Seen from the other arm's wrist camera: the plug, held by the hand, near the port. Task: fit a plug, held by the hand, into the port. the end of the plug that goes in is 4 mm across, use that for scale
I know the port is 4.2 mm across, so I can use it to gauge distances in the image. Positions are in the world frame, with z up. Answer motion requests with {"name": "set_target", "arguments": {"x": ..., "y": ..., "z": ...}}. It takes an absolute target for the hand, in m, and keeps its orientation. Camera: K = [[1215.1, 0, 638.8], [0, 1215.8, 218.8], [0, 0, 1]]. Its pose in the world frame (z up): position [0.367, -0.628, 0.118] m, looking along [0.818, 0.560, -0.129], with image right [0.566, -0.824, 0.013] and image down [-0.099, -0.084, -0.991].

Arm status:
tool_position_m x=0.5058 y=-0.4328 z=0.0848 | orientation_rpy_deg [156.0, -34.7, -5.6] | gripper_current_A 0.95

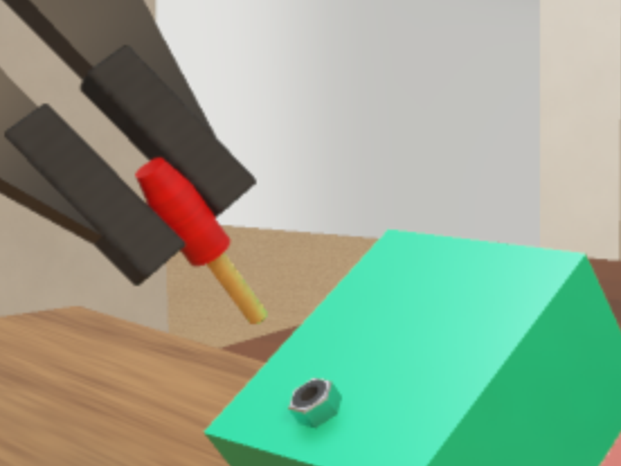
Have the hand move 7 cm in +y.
{"name": "set_target", "arguments": {"x": 0.5058, "y": -0.3628, "z": 0.0848}}
